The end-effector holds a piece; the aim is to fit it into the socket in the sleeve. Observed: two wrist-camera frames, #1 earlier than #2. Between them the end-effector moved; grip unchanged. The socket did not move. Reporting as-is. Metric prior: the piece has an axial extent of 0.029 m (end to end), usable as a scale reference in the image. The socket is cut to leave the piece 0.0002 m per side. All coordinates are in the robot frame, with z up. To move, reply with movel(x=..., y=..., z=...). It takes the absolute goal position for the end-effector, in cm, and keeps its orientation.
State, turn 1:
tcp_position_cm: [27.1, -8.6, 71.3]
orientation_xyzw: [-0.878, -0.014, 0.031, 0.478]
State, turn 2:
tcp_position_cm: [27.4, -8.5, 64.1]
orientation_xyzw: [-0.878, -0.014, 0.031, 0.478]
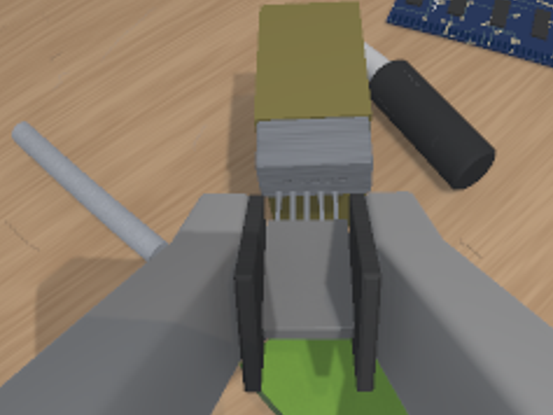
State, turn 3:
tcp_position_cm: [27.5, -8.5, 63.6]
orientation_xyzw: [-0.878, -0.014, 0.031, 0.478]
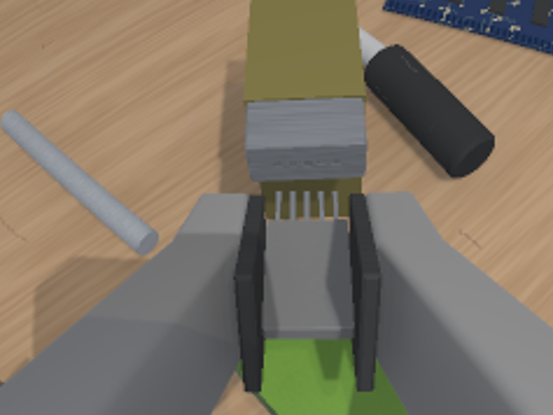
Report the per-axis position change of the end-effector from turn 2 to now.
[0.1, 0.0, -0.5]
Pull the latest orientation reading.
[-0.878, -0.014, 0.031, 0.478]
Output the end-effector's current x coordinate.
27.5
